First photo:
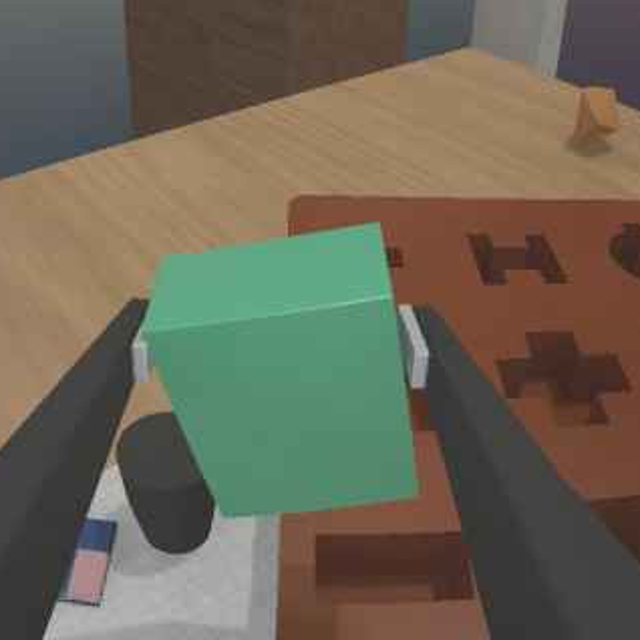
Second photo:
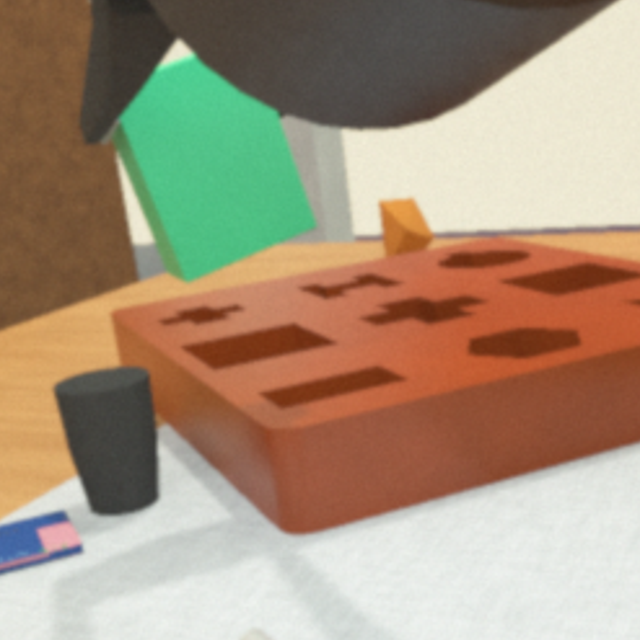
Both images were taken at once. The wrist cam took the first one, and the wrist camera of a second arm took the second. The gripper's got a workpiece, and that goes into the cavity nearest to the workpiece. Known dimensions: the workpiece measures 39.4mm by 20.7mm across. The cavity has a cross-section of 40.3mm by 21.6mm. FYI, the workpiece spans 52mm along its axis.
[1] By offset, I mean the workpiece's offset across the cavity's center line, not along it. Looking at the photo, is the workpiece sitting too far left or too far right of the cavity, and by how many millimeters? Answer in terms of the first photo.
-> Too far left, 21.2 mm

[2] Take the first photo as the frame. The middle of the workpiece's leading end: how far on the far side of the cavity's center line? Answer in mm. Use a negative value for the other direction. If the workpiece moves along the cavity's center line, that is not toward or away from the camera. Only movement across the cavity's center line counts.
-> -6.1

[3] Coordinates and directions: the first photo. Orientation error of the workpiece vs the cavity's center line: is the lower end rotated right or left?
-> Right

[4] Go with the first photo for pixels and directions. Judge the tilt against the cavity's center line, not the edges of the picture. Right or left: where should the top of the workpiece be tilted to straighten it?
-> right

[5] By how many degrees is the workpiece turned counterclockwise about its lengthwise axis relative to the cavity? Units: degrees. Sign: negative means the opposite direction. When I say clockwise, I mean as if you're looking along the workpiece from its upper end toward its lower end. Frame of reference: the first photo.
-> 0.0

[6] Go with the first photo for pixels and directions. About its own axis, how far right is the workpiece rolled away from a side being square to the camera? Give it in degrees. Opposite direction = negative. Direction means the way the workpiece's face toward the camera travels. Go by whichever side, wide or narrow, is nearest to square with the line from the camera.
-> -11.0
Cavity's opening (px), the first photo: [393, 567]
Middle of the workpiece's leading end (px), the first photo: [319, 470]
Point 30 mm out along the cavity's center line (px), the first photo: [412, 502]
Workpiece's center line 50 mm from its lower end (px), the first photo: [268, 287]
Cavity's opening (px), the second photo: [332, 386]
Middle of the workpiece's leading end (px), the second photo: [241, 251]
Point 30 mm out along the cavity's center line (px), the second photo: [319, 287]
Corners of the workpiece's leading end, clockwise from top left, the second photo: [167, 274], [291, 221], [317, 227], [187, 284]
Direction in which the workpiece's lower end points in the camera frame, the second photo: [0.32, 0.87, 0.38]
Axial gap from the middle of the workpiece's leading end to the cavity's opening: 44.5 mm
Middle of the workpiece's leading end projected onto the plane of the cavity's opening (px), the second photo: [264, 403]
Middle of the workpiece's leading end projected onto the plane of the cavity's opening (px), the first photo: [307, 573]

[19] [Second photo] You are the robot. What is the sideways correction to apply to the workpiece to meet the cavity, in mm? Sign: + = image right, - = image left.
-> +20.3 mm

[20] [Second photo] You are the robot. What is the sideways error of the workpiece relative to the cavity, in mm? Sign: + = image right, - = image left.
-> -20.3 mm

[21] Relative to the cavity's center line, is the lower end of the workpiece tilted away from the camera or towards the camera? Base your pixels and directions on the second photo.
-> Away

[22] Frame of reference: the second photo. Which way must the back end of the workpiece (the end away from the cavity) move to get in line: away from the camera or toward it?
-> Away from the camera
